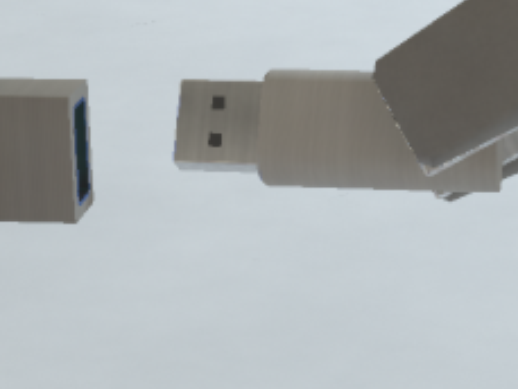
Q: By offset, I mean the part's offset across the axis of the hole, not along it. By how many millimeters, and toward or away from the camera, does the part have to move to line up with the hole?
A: 15.7 mm toward the camera.

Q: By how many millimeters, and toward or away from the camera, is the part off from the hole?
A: 15.7 mm away from the camera.

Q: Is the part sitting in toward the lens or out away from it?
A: out

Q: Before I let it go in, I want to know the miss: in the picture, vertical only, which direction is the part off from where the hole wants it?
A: Up
